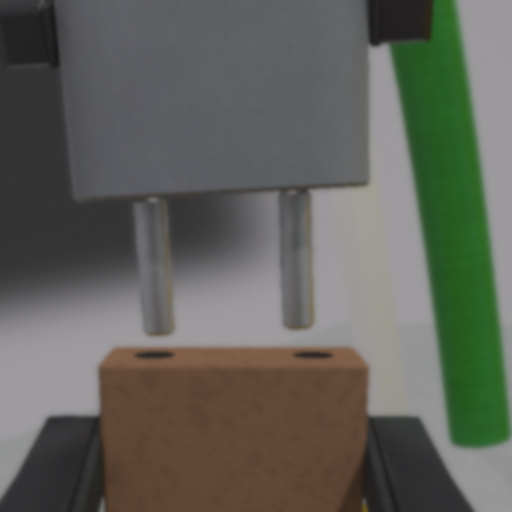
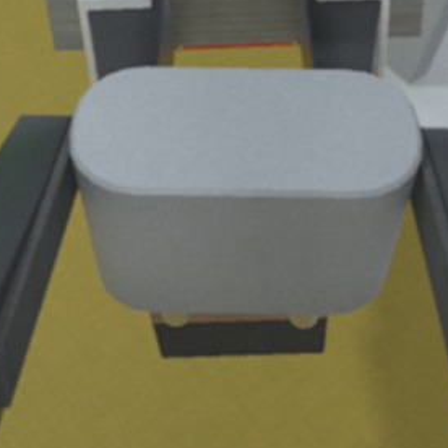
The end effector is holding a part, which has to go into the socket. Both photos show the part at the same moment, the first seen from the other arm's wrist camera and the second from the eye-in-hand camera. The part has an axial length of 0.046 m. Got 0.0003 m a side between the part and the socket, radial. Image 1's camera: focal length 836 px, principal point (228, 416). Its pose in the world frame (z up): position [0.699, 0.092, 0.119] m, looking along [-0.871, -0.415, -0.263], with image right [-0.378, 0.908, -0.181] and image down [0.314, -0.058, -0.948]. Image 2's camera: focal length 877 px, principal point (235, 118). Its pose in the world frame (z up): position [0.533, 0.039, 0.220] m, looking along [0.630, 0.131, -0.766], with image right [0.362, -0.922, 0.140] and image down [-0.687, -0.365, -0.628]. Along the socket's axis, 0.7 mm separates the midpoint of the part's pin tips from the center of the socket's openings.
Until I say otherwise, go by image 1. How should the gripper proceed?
Swing the part's back end 3 deg right, pivoting on its tip. Move the part 0.6 mm right and 14.4 mm toward the camera. Then push it straight in.
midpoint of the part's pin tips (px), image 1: (228, 331)
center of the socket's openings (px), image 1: (233, 355)
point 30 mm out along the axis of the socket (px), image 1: (234, 89)
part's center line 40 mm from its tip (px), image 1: (212, 12)
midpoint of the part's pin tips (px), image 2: (239, 315)
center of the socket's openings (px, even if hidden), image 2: (234, 234)
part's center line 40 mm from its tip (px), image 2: (245, 157)
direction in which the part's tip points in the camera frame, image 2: [-0.01, 0.63, 0.78]
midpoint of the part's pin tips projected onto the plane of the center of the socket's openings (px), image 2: (240, 317)
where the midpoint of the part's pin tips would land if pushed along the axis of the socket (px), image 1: (228, 336)
